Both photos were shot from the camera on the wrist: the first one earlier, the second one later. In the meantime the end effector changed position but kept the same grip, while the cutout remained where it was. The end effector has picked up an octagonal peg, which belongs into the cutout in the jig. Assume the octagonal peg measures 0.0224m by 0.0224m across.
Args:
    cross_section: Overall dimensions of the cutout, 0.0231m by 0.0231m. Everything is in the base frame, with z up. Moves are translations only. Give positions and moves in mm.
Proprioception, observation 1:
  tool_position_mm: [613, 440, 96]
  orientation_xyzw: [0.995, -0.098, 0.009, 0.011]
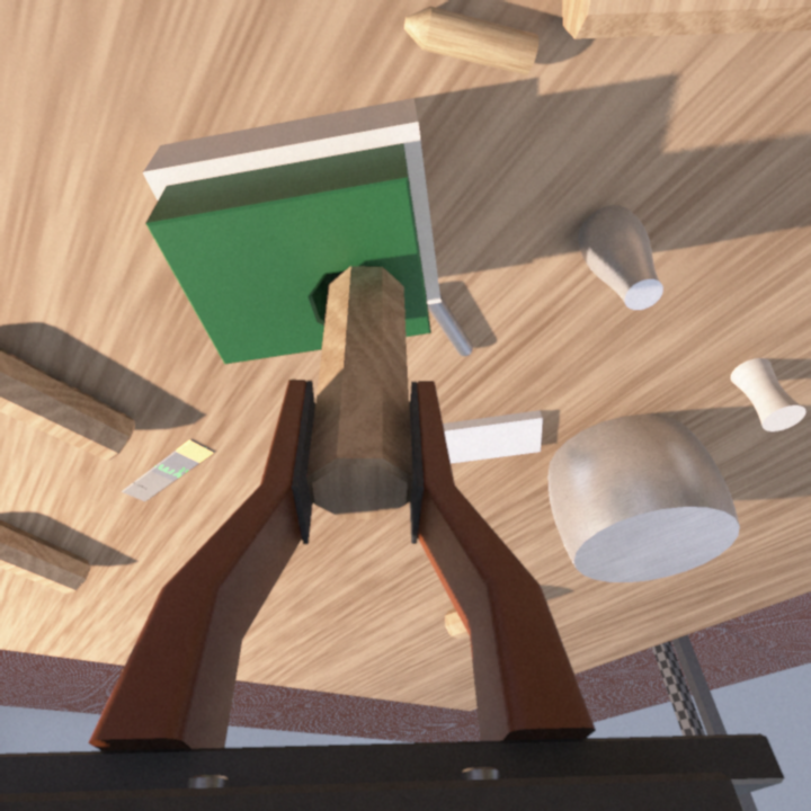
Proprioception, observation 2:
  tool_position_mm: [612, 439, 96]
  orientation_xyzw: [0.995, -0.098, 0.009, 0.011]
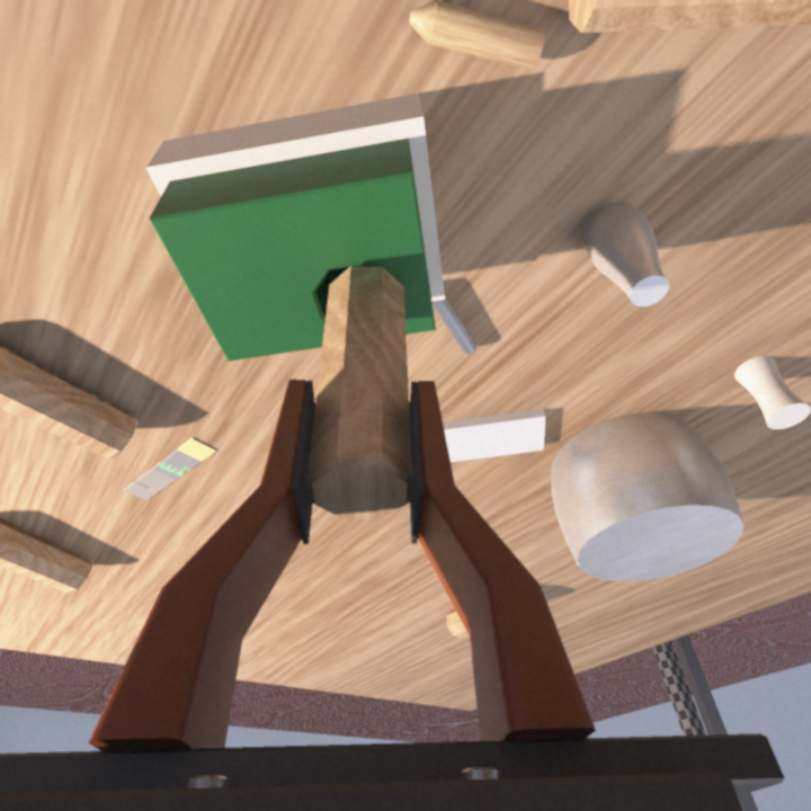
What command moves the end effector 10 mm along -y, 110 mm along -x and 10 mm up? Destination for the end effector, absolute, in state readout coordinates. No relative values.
[502, 429, 106]

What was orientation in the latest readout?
[0.995, -0.098, 0.009, 0.011]

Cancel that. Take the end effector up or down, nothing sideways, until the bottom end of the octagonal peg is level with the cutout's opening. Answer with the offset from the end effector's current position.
[0, 0, -1]

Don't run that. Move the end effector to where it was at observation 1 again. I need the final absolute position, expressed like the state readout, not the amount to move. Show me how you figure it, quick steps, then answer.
Now at [612, 439, 96]
Move by [1, 1, 0]
x: 612 + 1 = 613
y: 439 + 1 = 440
z: 96 + 0 = 96
=> [613, 440, 96]
